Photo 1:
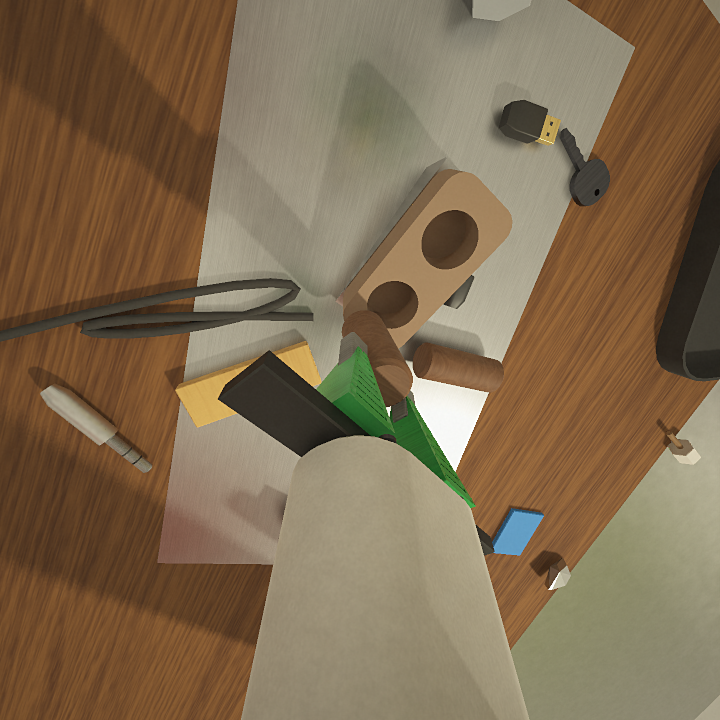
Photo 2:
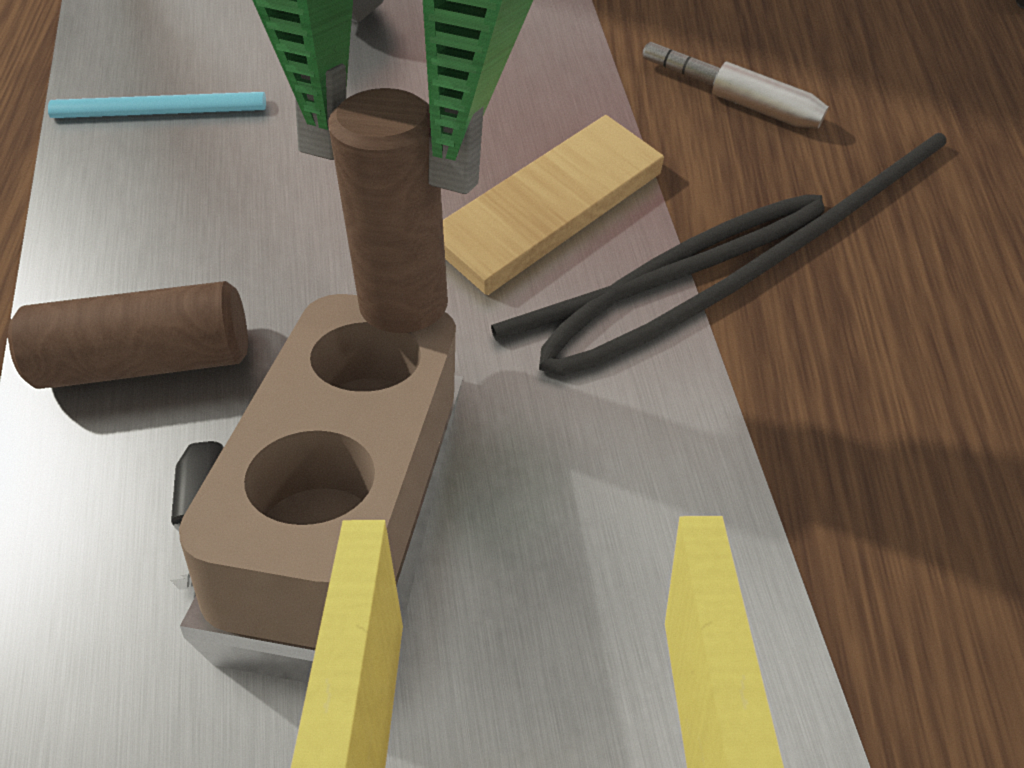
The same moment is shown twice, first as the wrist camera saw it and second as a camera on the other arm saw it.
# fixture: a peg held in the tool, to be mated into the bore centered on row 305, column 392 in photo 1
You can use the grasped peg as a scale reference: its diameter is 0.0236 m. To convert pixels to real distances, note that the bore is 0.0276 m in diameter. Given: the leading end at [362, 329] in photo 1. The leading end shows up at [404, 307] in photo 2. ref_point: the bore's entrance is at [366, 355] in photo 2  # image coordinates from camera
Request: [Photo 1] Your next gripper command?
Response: Tilt the peg's tail end 7° to the left and 4° away from the viewer, pivoting on its leading end. Move the peg 1.84 cm to the right and 0.95 cm toward the viewer. Then push it straight in.
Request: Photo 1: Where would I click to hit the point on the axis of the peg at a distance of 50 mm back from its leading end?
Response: [381, 375]
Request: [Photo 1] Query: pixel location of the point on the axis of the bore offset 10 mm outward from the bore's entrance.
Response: [395, 313]
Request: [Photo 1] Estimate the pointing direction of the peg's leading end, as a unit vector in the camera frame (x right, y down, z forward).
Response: [-0.15, -0.47, 0.87]
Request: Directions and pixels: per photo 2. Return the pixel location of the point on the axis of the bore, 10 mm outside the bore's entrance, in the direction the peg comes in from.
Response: [364, 323]
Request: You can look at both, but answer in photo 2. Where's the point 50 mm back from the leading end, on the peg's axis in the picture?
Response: [385, 144]
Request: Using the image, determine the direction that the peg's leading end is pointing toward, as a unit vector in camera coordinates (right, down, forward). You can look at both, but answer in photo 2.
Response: [-0.01, 0.67, 0.75]
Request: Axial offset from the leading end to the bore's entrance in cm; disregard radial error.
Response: 0.15 cm
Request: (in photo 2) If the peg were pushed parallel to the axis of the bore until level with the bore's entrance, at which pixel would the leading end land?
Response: [404, 311]
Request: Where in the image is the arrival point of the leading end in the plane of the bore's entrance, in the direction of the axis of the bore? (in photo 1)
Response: [362, 328]
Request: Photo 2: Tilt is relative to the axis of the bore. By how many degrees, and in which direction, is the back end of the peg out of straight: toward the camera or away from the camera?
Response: 7°, toward the camera
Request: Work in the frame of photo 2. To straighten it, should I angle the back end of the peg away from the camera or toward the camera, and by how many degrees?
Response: Away from the camera, 7 degrees
